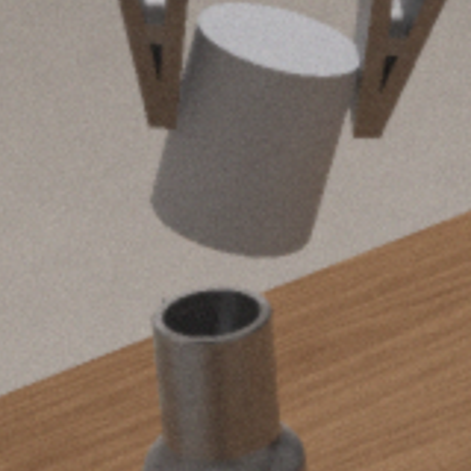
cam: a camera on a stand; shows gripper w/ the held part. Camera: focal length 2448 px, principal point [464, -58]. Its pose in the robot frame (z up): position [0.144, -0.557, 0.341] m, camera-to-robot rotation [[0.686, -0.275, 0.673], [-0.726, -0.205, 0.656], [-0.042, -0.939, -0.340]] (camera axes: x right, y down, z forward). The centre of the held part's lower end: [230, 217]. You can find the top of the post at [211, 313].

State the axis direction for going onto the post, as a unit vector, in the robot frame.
[0.00, 0.00, -1.00]
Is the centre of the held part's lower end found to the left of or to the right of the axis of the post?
right
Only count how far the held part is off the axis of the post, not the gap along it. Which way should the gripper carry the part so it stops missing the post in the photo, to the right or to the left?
It should carry it to the left.
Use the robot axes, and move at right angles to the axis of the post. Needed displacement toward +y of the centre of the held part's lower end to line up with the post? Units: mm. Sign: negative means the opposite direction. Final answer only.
3.8
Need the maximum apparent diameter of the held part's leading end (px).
164
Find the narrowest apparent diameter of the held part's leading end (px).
70
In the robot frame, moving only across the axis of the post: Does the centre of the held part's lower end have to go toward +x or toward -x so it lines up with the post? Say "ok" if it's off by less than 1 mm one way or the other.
-x
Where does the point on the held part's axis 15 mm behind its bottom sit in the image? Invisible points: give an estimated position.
[256, 124]
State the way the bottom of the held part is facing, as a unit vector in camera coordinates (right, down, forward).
[-0.27, 0.91, 0.30]
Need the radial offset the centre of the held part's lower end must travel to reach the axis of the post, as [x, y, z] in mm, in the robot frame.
[-1.9, 3.8, 0.0]
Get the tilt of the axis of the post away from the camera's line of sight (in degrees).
62
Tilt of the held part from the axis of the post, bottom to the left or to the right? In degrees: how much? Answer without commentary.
18 degrees left
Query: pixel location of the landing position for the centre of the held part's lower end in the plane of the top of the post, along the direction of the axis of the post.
[238, 316]
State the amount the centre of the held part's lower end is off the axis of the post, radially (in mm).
4.2
